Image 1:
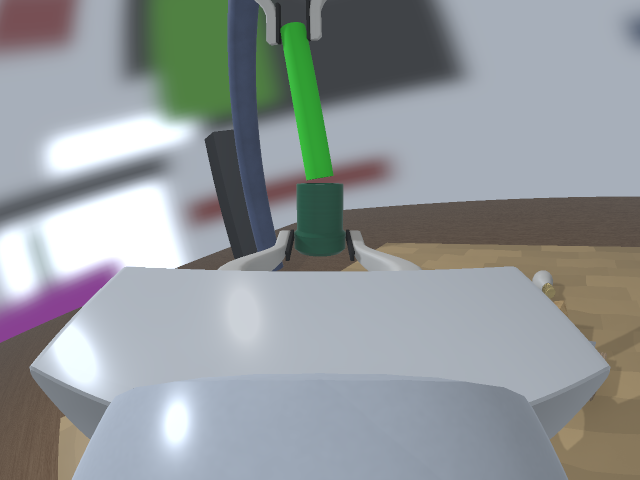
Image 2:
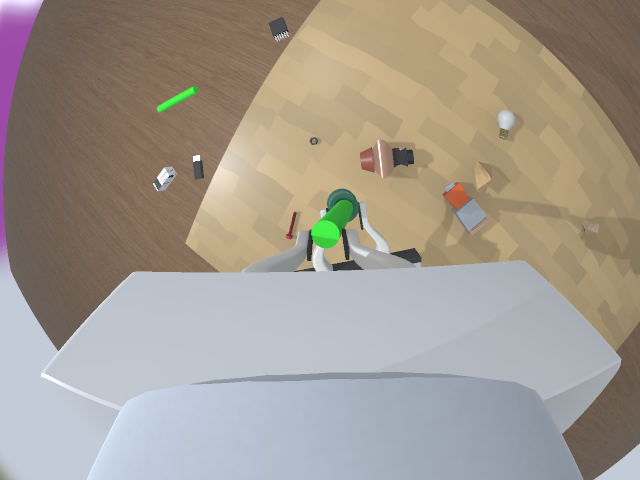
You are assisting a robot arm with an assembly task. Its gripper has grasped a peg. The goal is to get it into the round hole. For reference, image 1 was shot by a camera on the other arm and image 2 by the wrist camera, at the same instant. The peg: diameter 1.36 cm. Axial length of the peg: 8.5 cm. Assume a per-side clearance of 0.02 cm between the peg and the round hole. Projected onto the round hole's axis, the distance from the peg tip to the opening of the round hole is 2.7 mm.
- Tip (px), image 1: (320,178)
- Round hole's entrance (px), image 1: (320,183)
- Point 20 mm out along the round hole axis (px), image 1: (320,143)
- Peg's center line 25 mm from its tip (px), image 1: (311,129)
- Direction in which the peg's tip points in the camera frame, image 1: [0.17, 0.96, 0.21]
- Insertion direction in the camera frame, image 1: [0.00, 0.97, 0.24]
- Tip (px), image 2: (344,208)
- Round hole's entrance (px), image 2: (344,208)
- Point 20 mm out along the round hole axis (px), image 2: (346,211)
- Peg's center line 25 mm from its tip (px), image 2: (340,213)
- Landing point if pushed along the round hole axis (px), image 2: (344,208)
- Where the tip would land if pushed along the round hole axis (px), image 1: (320,183)
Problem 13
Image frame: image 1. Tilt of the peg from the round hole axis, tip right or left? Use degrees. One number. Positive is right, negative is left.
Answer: 10
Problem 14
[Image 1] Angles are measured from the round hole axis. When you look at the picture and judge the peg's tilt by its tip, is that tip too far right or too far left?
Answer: The tip is too far right.
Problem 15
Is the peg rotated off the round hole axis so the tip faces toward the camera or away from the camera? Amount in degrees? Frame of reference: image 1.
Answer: 2° toward
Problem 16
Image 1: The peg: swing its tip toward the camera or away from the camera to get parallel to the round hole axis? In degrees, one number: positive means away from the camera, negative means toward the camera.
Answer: 2
